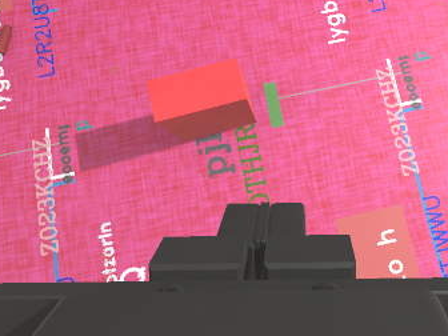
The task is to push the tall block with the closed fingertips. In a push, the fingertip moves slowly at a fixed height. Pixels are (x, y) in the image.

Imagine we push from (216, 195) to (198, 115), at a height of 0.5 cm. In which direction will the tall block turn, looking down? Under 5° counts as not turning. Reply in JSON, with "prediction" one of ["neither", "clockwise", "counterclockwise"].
{"prediction": "clockwise"}
